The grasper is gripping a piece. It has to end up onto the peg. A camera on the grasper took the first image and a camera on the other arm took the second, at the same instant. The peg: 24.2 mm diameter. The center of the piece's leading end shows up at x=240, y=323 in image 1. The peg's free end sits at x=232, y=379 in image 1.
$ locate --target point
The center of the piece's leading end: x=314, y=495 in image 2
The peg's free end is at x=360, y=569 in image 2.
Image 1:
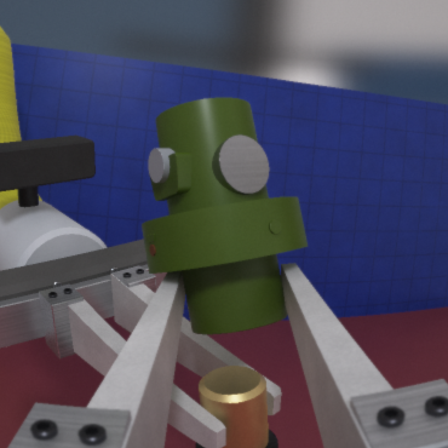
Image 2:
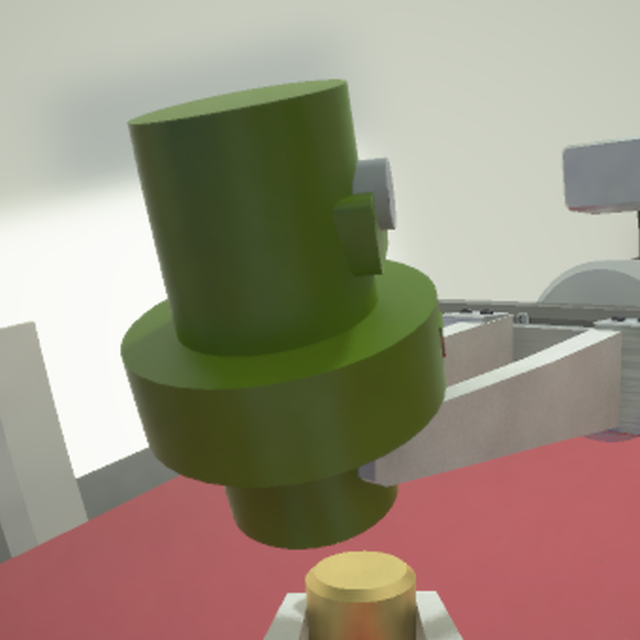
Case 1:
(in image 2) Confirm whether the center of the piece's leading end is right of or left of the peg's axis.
Left

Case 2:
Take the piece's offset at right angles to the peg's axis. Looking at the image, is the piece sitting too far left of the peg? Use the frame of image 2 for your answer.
Yes
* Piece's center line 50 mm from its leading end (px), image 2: x=267, y=265
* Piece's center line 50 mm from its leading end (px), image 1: x=216, y=190
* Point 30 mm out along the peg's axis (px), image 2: x=356, y=437
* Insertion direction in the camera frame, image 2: [0.03, 0.99, 0.12]
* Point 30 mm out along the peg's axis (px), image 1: x=227, y=306
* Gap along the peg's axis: 18.9 mm
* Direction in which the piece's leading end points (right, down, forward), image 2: [0.14, 0.90, 0.41]

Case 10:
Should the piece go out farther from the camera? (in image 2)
Yes

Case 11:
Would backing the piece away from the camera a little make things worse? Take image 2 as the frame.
No
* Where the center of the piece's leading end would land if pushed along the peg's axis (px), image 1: x=242, y=366

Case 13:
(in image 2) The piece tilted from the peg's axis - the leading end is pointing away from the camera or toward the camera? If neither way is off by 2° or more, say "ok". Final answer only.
Away

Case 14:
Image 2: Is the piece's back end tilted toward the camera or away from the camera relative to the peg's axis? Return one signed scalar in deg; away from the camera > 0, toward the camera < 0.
-17

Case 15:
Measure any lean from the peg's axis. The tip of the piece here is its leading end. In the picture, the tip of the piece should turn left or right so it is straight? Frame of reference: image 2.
left

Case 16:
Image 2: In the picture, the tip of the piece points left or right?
right
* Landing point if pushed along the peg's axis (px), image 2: x=318, y=577

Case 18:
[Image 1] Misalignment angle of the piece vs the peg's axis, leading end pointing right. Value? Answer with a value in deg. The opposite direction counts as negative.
7

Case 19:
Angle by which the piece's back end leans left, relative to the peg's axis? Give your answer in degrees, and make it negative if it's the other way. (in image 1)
7
